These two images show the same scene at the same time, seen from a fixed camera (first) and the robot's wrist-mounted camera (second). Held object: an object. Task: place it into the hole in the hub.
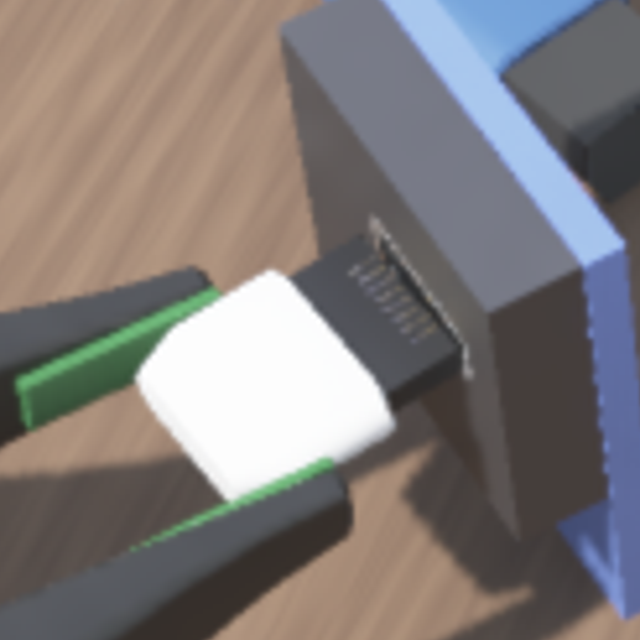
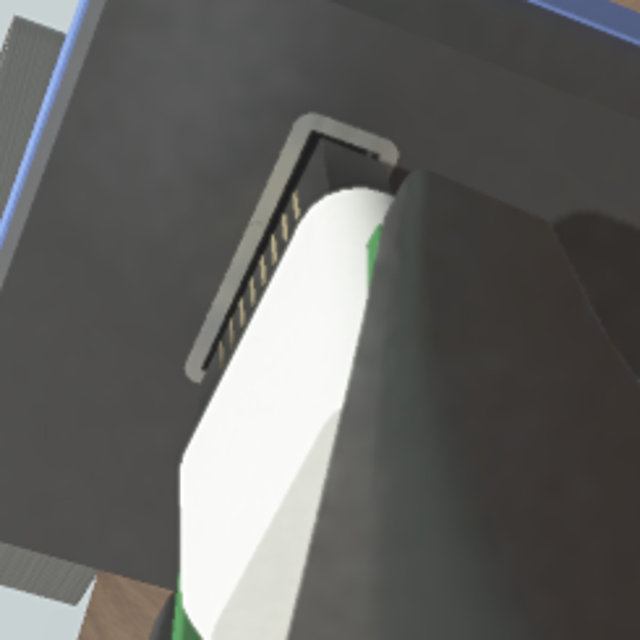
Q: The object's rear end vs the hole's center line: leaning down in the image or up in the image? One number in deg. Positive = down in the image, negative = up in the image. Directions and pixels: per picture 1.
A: 5
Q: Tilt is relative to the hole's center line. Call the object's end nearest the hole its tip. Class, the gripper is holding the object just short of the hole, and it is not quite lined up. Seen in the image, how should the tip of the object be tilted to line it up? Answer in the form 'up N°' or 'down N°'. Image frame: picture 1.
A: down 5°
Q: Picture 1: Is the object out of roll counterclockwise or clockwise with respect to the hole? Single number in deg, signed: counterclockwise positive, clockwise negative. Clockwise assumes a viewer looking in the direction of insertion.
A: -3
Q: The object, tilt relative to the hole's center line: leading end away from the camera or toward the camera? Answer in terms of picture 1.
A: away
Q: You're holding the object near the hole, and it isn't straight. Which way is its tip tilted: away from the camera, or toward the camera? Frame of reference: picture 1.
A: away
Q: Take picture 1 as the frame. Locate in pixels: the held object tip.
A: (411, 300)
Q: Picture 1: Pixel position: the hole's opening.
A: (420, 296)
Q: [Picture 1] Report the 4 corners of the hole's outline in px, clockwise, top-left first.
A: (375, 224), (462, 343), (466, 369), (380, 250)
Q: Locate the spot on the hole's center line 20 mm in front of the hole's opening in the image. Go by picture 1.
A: (261, 375)
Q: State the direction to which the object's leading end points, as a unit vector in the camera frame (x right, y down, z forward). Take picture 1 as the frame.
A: [0.79, -0.48, 0.38]
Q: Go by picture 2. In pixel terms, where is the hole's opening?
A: (287, 266)
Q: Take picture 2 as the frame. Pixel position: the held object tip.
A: (288, 277)
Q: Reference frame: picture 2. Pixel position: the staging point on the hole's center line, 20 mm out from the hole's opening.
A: (288, 455)
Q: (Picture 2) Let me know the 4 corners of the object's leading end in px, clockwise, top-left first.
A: (320, 136), (385, 162), (259, 406), (198, 384)
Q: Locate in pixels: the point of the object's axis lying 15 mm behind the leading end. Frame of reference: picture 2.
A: (302, 398)
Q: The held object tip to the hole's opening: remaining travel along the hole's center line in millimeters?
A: 1.1 mm
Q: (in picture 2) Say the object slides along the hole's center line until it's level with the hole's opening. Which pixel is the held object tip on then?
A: (288, 267)
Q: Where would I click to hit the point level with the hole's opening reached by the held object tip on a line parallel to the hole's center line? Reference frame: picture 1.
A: (420, 296)
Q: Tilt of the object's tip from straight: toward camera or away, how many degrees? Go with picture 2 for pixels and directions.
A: Away, 5°
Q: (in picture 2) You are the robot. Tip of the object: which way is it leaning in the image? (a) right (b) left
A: b
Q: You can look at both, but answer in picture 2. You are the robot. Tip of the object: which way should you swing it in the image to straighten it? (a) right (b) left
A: a
